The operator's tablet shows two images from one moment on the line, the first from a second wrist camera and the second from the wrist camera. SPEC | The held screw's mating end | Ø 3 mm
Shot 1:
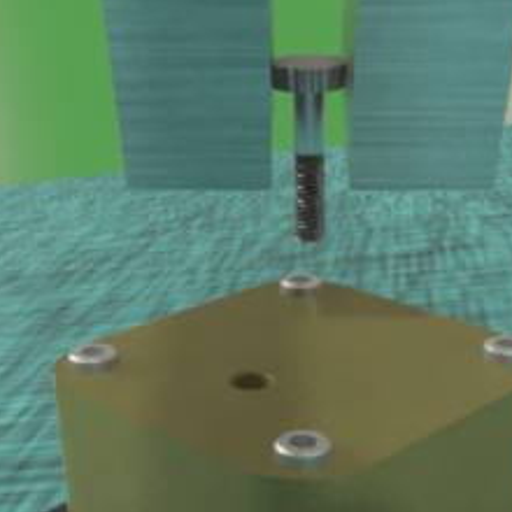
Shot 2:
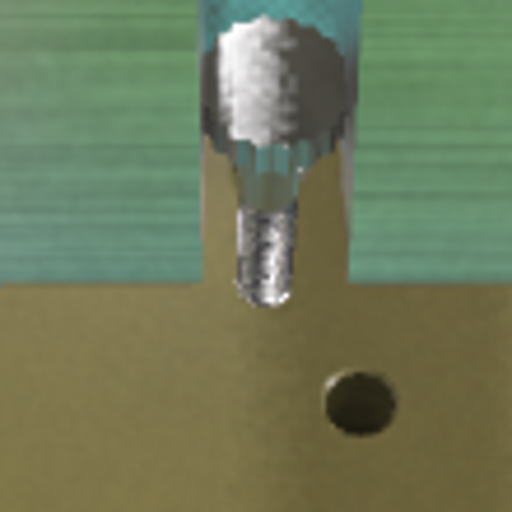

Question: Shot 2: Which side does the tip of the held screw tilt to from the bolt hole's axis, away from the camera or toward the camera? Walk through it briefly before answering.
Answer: If it were straight, the held screw would be seen about 31° from end-on
It's seen about 33° from end-on
Its back end leans 33 - 31 = 2° away from the camera, so its tip points toward the camera
So: toward
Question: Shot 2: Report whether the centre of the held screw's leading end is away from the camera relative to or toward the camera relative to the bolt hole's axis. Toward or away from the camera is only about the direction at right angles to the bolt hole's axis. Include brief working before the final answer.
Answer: Shot 2: tip at (263, 284), bolt hole at (360, 402)
Shot 1: tip at (309, 239), bolt hole at (250, 380)
Let g be the gap along the axis, d the offset away from shot 2's camera, and s the offset to the right in shot 2
s ≈ -5.9 mm
In shot 2 it looks 5.5 mm out along the axis: 0.47 g + 0.88 d + 0.04 s = 5.5
In shot 1 it looks 13.6 mm out along the axis: 0.92 g - 0.4 d + 0.05 s = 13.6
Solving: g = 14.6 mm, d = -1.3 mm
So: toward
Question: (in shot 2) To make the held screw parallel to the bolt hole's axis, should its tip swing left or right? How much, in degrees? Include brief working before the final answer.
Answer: Tip at (263, 284)
10 mm back along its center line: (270, 167)
If it were straight, that would be at (266, 173)
The difference has a component of 3.0 px right
At about 20.56 px/mm, that's 3.0 / 20.56 = 0.1 mm
Its back end leans asin(0.1 / 10) = 1° that way, so its tip points left
So: right, 1°
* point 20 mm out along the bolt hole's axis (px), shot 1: (247, 185)
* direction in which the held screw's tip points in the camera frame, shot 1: [0.02, 0.85, 0.53]
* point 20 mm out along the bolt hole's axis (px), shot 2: (382, 211)
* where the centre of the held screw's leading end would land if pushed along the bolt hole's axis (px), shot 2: (260, 415)
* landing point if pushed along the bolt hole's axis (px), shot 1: (308, 377)
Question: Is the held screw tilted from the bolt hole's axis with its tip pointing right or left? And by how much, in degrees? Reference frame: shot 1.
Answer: right, 1°
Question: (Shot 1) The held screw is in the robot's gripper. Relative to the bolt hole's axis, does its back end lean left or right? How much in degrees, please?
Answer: left, 1°
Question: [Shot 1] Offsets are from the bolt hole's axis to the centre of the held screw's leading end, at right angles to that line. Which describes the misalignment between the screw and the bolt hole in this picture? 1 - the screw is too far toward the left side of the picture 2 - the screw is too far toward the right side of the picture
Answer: 2
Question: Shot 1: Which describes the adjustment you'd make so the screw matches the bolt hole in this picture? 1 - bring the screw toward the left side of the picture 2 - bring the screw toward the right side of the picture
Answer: 1
